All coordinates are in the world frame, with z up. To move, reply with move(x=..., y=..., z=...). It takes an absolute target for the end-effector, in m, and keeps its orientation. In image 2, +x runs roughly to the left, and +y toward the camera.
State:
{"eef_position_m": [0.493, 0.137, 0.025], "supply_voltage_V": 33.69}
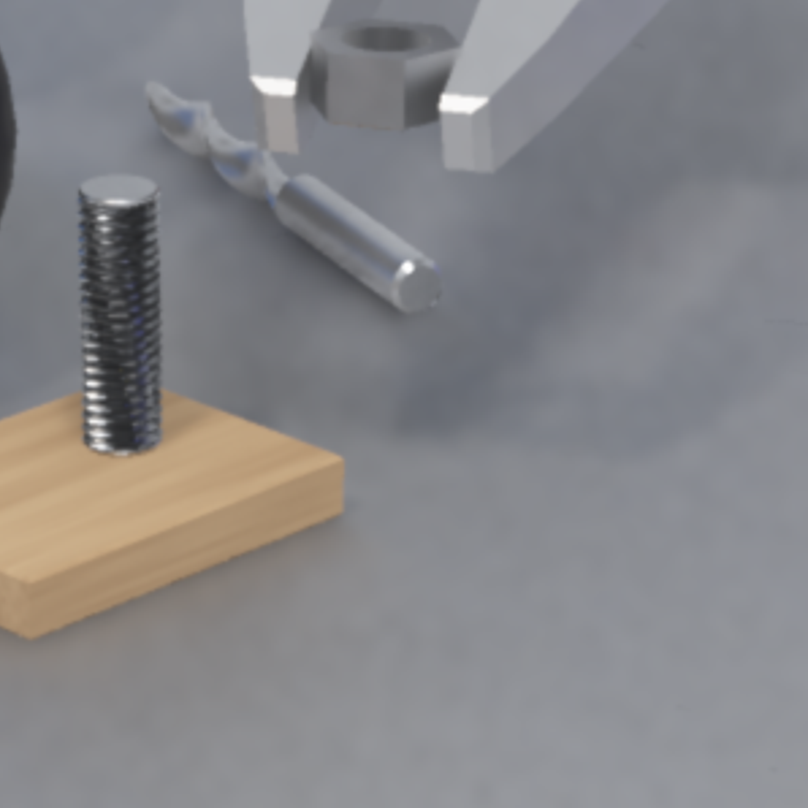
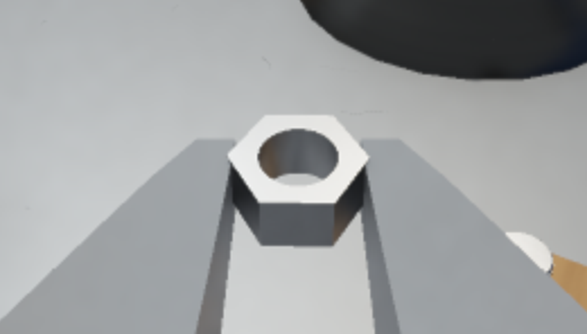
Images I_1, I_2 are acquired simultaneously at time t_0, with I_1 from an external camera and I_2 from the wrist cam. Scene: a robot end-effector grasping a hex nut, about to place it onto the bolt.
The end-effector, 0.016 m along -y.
move(x=0.493, y=0.121, z=0.025)
